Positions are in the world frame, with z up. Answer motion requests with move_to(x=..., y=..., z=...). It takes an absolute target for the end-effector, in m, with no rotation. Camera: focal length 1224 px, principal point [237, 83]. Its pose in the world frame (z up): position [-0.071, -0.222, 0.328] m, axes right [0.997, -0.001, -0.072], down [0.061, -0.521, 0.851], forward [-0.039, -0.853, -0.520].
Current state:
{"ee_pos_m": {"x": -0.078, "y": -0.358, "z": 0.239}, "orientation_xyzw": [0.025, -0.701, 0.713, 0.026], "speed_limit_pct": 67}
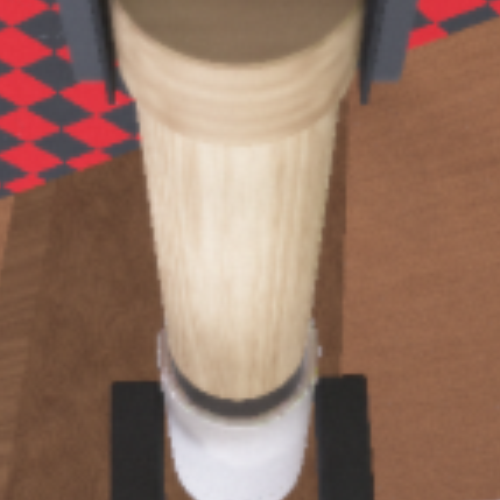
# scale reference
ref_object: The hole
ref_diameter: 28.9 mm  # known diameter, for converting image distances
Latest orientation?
[0.025, -0.701, 0.713, 0.026]
